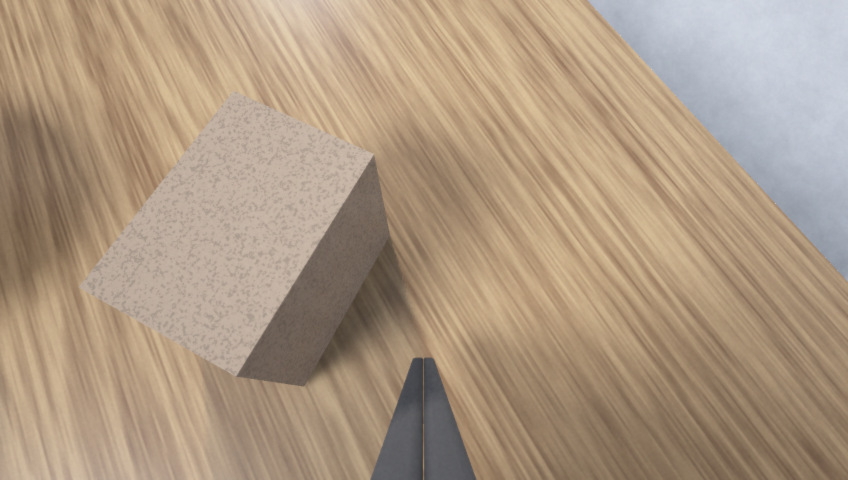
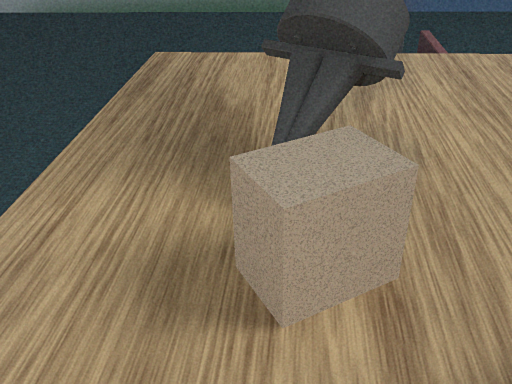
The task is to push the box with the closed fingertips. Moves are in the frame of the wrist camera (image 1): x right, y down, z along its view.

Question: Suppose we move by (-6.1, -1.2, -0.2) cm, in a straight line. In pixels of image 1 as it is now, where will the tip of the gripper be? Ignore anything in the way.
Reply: (222, 327)

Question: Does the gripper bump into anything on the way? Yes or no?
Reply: Yes

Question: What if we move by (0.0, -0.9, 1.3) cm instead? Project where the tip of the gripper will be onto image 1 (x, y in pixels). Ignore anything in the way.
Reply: (423, 327)

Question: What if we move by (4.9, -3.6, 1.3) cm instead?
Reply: (568, 247)
